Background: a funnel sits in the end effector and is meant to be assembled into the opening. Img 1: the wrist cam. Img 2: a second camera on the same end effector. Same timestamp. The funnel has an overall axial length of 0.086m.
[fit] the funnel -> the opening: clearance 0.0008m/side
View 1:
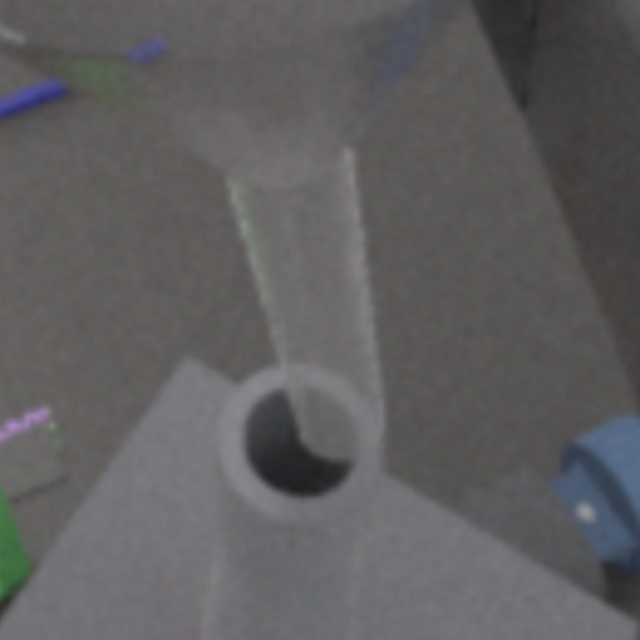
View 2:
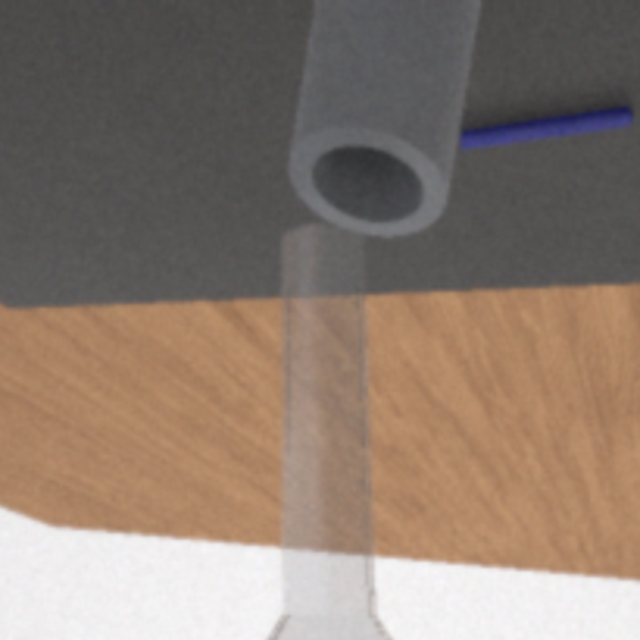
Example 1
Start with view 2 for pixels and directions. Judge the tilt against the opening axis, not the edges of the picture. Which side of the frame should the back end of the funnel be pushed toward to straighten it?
Left

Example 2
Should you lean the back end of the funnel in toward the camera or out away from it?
toward

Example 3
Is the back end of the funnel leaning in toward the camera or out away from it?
away

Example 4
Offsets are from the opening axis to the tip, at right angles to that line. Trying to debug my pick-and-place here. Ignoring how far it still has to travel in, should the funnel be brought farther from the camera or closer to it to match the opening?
Farther

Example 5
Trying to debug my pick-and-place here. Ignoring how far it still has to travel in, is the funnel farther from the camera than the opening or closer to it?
Closer
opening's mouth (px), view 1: [300, 439]
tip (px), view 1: [341, 421]
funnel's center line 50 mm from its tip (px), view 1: [272, 82]
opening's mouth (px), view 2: [367, 186]
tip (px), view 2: [323, 242]
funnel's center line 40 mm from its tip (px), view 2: [328, 590]
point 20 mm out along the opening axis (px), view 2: [339, 354]
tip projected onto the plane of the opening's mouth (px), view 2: [335, 167]
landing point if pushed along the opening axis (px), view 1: [336, 458]
